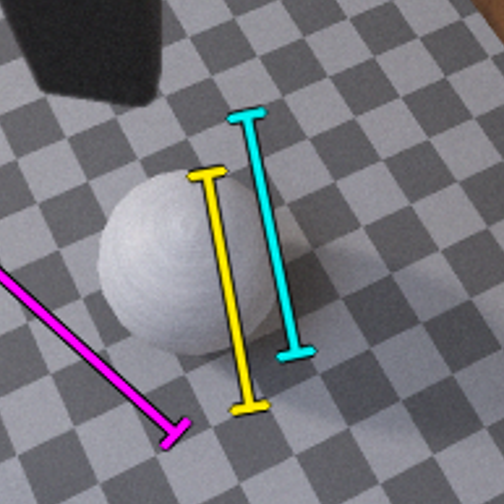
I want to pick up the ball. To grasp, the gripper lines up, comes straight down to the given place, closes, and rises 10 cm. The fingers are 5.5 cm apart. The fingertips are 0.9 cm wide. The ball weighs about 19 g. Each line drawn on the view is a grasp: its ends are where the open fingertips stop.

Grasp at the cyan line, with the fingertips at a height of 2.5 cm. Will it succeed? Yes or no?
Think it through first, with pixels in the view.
Open fingertips: [246, 115] and [296, 353]
Way in: clear.
The fingers overlap it by 0.9 cm from their tips.
They meet a corner or a slope.
That's too steep for friction to hold.
Answer: No
